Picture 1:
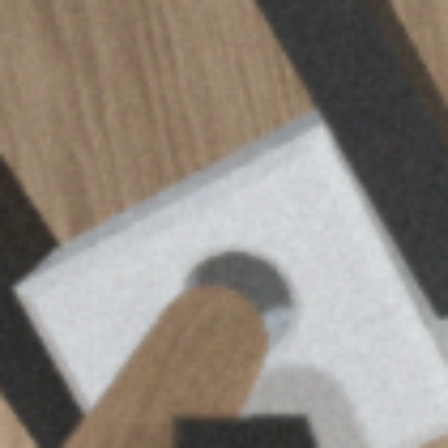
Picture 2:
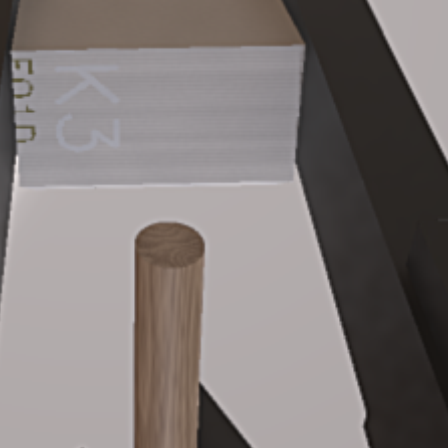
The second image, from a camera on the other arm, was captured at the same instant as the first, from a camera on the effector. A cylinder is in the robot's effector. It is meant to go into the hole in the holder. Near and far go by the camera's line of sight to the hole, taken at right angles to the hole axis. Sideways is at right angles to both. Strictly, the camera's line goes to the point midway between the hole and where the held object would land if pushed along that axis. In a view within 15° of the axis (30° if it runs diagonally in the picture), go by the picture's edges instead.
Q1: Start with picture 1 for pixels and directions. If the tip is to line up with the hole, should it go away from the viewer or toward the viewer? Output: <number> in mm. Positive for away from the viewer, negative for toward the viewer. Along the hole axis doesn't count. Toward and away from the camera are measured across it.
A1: 1.5
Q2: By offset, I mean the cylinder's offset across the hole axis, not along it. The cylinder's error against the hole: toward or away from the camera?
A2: Toward
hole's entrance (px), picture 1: [233, 310]
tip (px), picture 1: [210, 342]
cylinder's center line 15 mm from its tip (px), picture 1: [182, 390]
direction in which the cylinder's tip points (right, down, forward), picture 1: [0.28, -0.35, 0.90]
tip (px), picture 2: [169, 244]
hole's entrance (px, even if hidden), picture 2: [163, 143]
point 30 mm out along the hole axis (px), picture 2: [160, 307]
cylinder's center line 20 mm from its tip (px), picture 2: [167, 346]
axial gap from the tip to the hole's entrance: 17.0 mm
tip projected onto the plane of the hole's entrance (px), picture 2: [171, 147]
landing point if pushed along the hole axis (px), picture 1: [237, 296]
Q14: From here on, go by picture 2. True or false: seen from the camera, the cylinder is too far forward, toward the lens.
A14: True
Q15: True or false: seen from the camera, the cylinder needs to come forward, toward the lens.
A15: False
